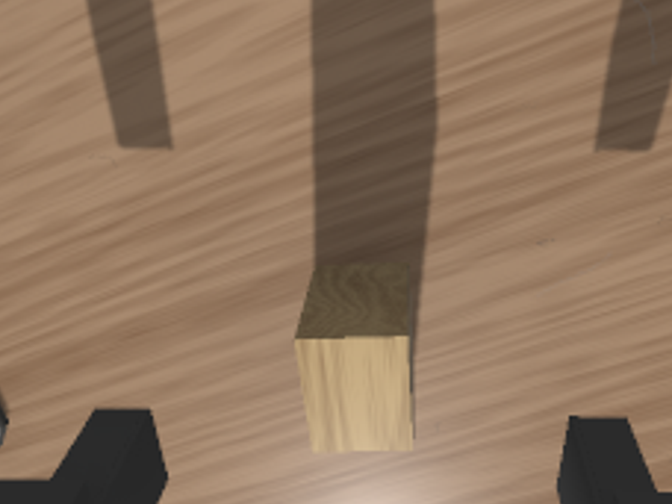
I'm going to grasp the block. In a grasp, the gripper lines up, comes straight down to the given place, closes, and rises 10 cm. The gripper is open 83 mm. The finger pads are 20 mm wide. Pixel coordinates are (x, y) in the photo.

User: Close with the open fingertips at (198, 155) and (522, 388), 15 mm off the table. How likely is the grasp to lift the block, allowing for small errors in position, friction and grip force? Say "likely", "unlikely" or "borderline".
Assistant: unlikely
